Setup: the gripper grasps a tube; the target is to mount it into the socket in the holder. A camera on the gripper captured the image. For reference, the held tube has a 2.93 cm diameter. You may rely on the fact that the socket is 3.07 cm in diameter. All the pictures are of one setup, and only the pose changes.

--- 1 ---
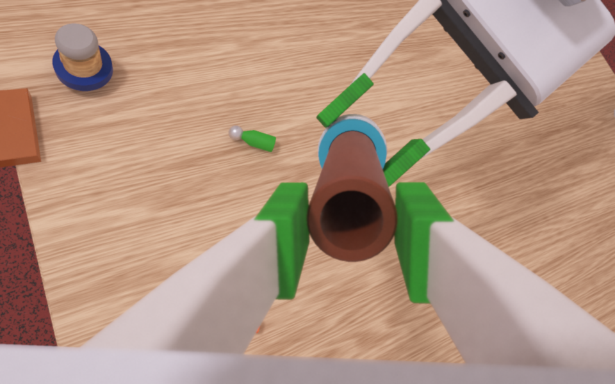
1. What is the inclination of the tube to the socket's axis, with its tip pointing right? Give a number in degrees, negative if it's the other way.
0
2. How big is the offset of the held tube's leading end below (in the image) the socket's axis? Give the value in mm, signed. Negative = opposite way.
-0.3
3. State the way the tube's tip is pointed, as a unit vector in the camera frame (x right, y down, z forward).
[0.11, -0.25, 0.96]

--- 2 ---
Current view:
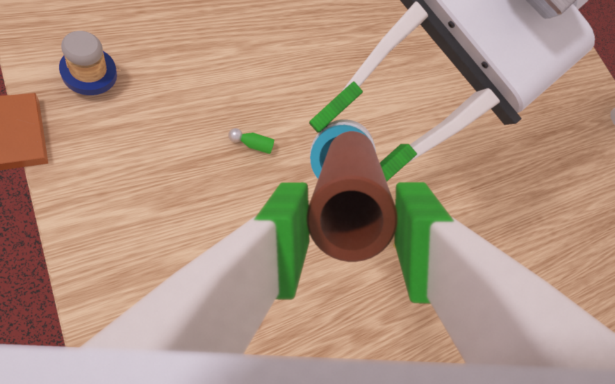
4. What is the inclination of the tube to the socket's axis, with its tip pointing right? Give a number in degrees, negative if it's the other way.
-1
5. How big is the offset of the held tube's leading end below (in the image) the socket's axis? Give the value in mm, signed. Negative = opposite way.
-5.4
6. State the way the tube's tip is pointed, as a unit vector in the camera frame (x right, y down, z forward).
[0.10, -0.25, 0.96]

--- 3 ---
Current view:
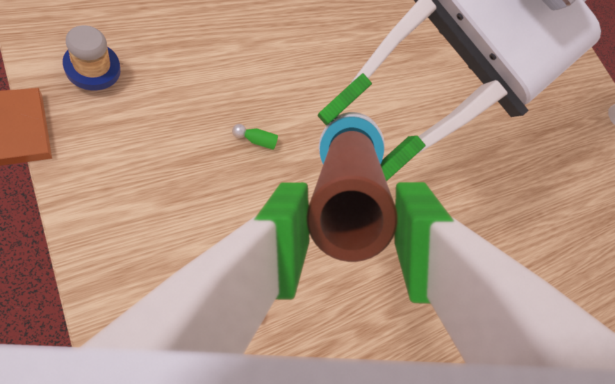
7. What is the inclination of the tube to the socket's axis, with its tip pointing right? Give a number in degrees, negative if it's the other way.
0
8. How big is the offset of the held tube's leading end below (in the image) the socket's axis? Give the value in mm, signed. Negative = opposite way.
0.0
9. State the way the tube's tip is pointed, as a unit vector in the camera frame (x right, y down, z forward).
[0.10, -0.25, 0.96]

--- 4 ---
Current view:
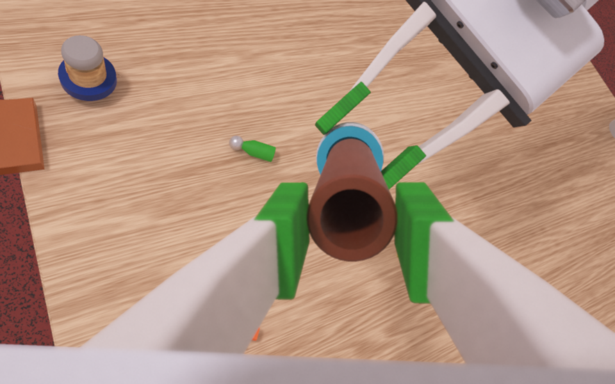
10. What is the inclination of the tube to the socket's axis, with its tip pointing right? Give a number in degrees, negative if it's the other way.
0
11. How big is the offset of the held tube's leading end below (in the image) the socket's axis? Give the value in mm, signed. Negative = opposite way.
0.1
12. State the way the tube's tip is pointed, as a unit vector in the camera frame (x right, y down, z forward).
[0.10, -0.21, 0.97]

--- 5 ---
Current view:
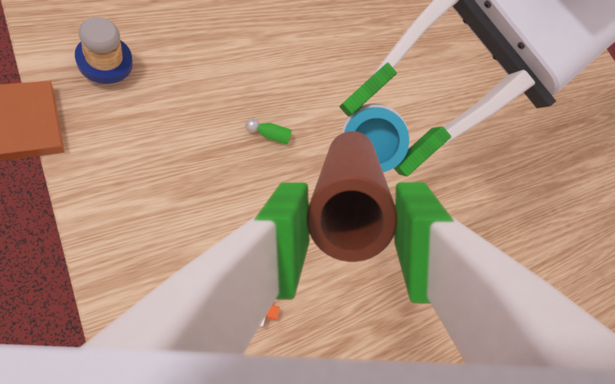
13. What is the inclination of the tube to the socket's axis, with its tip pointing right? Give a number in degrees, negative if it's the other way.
0
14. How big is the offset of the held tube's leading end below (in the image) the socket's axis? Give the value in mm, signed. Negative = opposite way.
6.5
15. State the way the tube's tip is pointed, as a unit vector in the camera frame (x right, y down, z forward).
[0.10, -0.25, 0.96]

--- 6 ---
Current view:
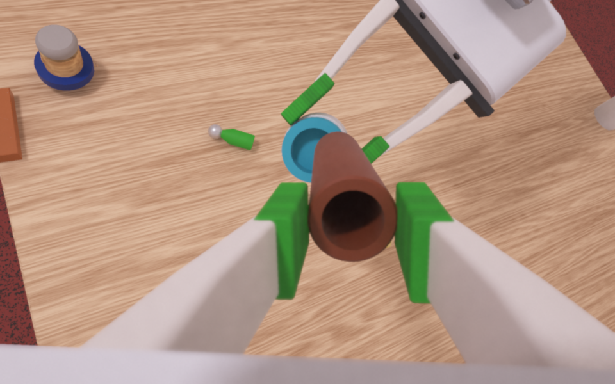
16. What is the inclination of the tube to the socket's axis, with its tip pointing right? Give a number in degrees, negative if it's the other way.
-4
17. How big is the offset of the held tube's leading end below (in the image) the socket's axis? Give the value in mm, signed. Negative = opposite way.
0.3
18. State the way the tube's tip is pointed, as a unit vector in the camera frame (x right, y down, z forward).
[0.03, -0.24, 0.97]

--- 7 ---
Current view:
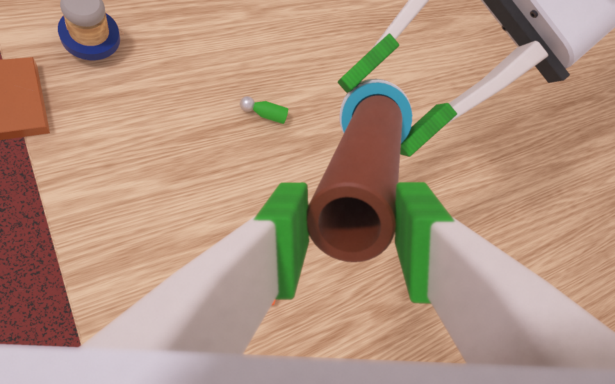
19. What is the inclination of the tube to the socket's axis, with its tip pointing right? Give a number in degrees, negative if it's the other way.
7
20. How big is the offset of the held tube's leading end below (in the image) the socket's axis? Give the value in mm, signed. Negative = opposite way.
-0.1
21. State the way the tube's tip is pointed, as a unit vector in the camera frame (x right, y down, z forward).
[0.22, -0.41, 0.89]

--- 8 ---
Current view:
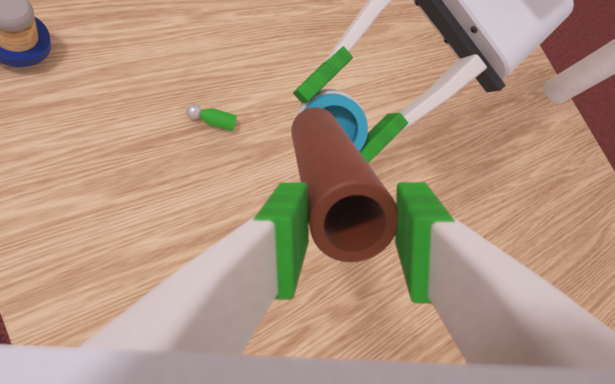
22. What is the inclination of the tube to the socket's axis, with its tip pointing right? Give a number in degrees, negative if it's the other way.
-2
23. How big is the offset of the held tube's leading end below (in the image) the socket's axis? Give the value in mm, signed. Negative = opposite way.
0.1
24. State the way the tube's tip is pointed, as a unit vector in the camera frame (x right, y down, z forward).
[-0.08, -0.36, 0.93]
